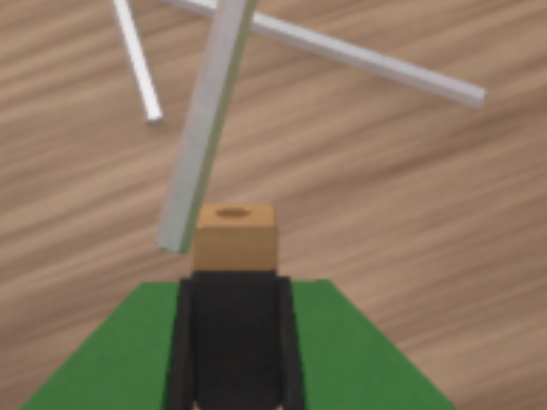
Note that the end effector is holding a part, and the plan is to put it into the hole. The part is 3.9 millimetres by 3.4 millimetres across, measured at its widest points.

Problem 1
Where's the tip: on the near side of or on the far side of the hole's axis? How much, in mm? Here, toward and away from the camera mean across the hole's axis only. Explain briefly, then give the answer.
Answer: Tip at (170, 248), hole at (233, 212)
Gap along the axis ≈ 2.9 mm
Pushed straight in, it lands at (171, 275)
Its miss has a component of 61.1 px to the near side
Scale that way ≈ 2.44 px/mm
Offset = 61.1 / 2.44 = 25.0 mm
Answer: near side, 25.0 mm

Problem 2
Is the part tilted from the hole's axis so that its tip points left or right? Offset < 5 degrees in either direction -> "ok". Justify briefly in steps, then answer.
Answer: Tip at (170, 248)
20 mm back along its center line: (220, 63)
If it were straight, that would be at (164, 57)
The difference has a component of 55.6 px right
At about 9.76 px/mm, that's 55.6 / 9.76 = 5.7 mm
Its rear end leans asin(5.7 / 20) = 17° that way, so its tip points left
Answer: left

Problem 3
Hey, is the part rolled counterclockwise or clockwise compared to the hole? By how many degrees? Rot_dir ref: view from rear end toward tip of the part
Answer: Hard to tell from this view: probably between 34 degrees clockwise and 2 degrees counterclockwise. A closer look or another angle would help.

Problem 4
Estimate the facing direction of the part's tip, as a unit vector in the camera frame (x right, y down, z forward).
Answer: [-0.26, 0.96, 0.07]

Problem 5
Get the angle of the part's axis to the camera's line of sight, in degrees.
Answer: 77 degrees
